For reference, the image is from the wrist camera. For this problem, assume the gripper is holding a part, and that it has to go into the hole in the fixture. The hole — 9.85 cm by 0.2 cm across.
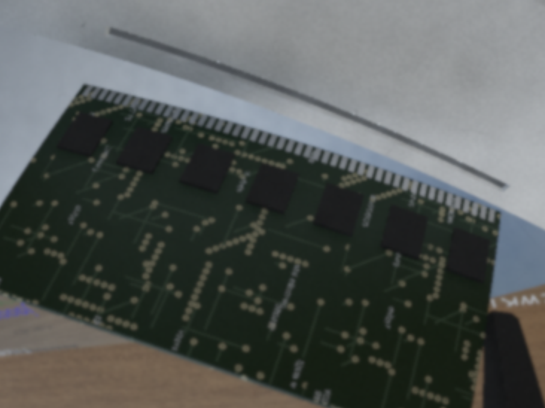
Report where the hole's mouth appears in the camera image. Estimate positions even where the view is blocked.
(323, 107)
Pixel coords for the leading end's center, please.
(288, 140)
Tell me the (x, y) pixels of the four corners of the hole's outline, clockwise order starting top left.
(118, 31), (500, 182), (495, 186), (116, 38)
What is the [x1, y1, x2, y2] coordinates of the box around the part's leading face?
[94, 85, 490, 211]
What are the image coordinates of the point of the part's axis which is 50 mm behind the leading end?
(209, 331)
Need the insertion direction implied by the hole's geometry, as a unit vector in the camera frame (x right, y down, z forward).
[0.18, -0.90, 0.40]
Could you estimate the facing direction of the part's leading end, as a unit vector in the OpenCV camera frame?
[0.33, -0.84, 0.42]
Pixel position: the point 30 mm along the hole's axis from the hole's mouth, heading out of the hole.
(308, 215)
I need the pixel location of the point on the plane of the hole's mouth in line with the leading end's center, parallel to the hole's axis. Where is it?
(292, 115)
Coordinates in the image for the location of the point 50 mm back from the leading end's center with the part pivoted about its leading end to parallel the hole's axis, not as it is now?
(251, 347)
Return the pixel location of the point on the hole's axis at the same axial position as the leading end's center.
(320, 132)
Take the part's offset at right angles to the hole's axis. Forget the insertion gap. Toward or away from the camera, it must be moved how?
Toward the camera
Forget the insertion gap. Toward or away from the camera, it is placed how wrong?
Too far away from the camera
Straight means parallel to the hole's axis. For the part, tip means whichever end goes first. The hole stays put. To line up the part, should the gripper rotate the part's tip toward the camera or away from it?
Rotate the tip 3° toward the camera.
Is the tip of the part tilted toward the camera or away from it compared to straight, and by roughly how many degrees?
Away from the camera, 3°
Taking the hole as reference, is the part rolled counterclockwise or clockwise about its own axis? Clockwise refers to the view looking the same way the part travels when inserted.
counterclockwise
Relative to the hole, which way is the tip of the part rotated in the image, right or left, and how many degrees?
Right, 9 degrees
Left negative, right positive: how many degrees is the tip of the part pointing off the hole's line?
9°
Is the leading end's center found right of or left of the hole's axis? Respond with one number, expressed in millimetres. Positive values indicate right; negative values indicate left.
-6.5
